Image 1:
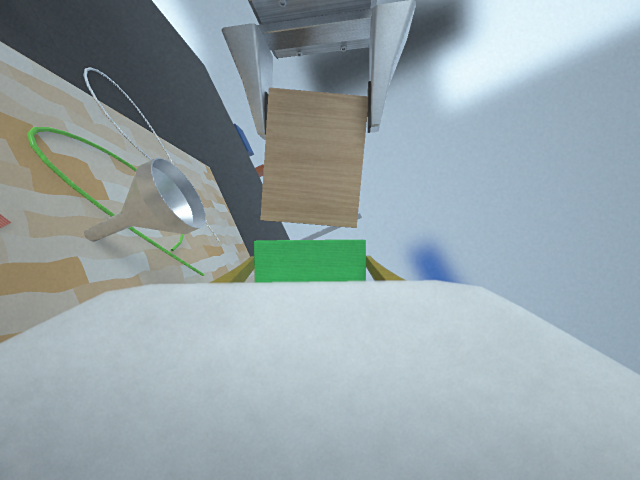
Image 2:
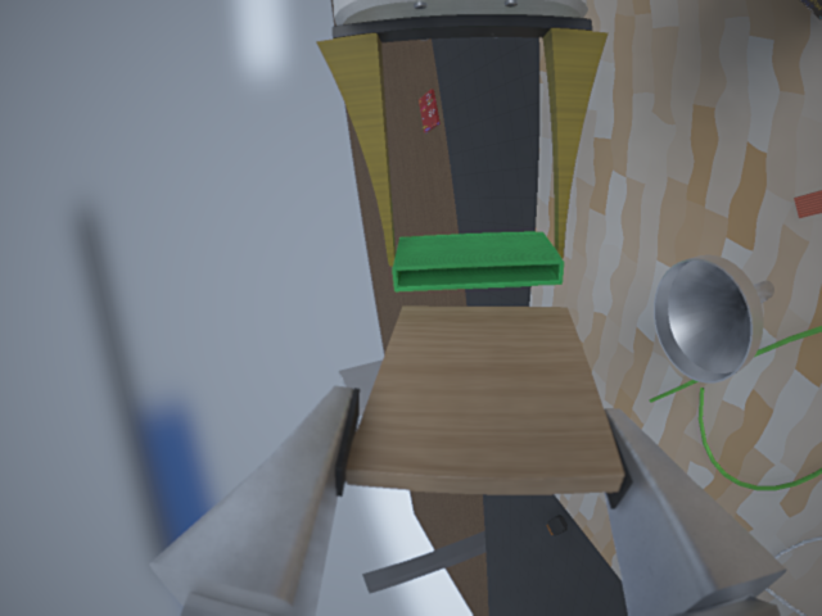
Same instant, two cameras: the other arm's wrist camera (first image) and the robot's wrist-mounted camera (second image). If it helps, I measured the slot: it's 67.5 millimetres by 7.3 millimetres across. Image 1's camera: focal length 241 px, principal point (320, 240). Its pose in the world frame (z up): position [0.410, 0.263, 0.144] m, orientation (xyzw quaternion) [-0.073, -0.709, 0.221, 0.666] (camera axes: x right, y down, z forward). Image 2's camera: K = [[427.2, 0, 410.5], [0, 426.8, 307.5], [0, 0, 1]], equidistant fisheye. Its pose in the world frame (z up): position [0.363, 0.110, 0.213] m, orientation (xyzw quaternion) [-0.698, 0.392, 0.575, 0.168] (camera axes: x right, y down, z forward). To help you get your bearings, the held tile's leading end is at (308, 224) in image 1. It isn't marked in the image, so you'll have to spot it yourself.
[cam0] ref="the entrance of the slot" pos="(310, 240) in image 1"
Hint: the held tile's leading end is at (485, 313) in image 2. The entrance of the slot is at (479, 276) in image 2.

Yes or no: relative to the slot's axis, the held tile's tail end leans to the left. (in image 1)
no
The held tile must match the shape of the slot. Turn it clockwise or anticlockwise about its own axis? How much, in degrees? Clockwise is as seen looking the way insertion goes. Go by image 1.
0 deg
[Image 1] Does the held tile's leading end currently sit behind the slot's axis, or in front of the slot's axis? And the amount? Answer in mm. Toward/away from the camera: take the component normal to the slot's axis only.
11.6 mm behind
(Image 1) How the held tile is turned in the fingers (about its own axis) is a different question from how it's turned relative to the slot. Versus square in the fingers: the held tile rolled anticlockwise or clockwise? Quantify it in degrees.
9 deg anticlockwise
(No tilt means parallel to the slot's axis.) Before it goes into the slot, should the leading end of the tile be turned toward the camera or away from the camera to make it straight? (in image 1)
toward
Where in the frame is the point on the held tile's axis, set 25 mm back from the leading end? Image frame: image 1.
(311, 188)
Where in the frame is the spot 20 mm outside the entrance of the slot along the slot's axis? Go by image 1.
(309, 209)
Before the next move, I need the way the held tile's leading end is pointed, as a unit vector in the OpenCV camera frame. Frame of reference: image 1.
[-0.08, 0.99, 0.08]
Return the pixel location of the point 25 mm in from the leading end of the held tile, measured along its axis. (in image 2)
(485, 346)
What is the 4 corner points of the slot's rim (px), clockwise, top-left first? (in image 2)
(396, 271), (560, 265), (558, 281), (398, 287)
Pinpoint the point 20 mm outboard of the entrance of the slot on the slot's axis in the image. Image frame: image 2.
(484, 298)
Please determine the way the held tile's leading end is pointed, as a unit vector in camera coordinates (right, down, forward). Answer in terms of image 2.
[0.15, -0.45, 0.88]
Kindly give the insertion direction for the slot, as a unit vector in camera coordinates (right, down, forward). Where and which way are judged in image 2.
[0.05, -0.48, 0.88]
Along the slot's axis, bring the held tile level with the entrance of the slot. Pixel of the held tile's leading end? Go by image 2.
(482, 300)
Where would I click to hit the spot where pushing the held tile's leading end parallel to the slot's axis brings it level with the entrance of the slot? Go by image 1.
(309, 239)
